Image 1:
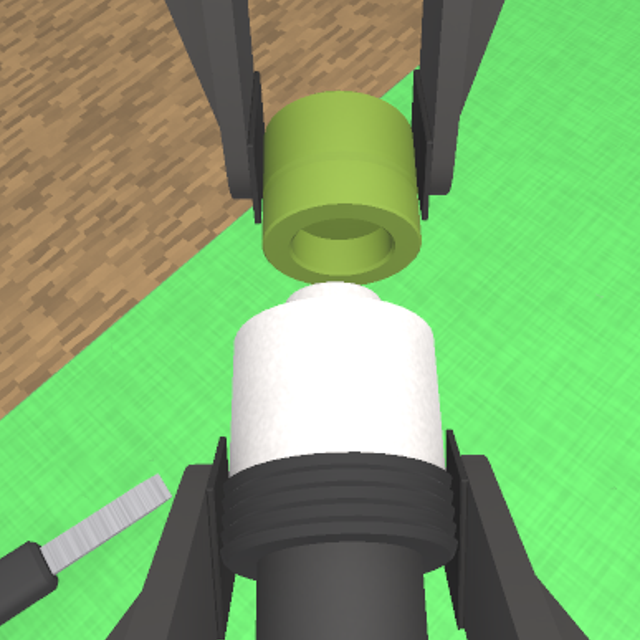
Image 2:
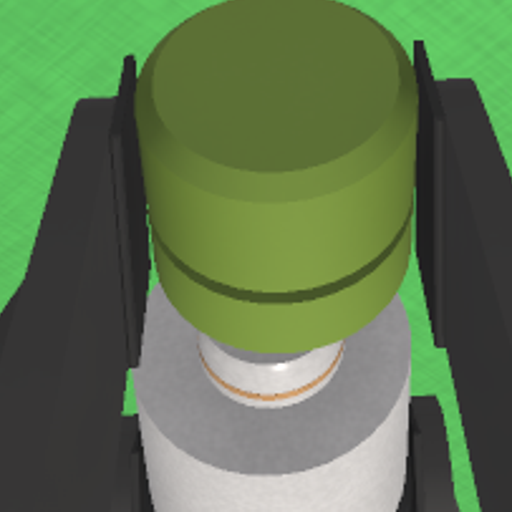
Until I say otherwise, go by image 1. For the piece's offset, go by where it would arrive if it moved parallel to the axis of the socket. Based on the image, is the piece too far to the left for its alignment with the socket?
Yes
